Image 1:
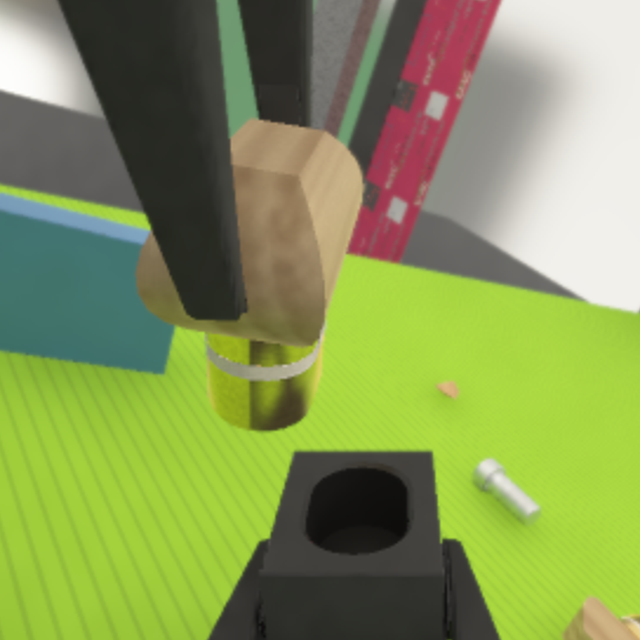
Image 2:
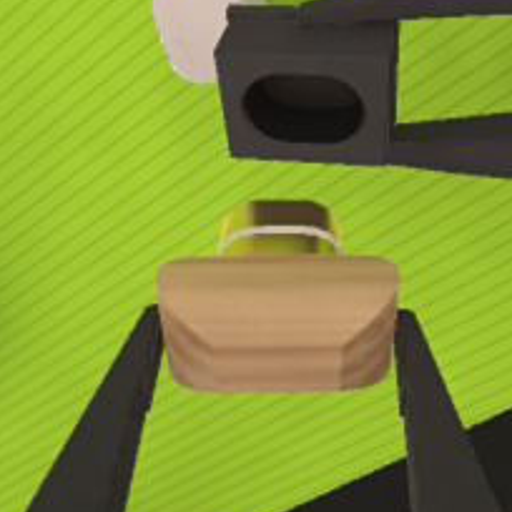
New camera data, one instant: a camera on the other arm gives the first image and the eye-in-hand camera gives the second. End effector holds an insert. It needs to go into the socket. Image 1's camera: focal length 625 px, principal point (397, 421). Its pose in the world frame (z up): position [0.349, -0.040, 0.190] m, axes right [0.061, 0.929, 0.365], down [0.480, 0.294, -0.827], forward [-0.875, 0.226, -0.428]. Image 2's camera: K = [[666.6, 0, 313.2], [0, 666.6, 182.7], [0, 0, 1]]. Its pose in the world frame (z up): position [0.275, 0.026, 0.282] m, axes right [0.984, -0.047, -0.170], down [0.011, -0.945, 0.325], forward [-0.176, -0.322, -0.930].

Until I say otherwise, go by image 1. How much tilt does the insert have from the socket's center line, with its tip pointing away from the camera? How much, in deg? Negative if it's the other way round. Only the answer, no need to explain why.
+11.6

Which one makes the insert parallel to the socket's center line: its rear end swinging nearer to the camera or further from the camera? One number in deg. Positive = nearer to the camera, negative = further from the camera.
-11.6

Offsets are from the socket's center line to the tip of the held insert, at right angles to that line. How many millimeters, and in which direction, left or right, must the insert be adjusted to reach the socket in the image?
16 mm, right

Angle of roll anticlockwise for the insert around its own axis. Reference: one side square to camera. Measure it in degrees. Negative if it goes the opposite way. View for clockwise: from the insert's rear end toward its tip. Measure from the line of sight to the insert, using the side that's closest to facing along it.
-12.1

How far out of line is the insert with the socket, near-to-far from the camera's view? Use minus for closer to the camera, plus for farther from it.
+5 mm

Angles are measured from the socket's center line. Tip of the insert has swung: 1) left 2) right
1

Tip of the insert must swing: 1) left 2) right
2
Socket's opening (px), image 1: (358, 503)
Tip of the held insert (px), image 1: (268, 386)
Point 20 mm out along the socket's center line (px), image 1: (355, 419)
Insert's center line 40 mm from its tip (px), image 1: (271, 178)
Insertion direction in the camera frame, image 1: [0.00, 0.88, 0.48]
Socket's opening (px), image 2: (303, 113)
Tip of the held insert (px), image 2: (281, 229)
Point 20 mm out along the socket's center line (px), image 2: (289, 161)
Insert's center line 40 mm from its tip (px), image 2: (278, 350)
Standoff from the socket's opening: 26 mm
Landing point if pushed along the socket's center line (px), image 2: (298, 163)
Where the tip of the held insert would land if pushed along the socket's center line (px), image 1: (280, 497)
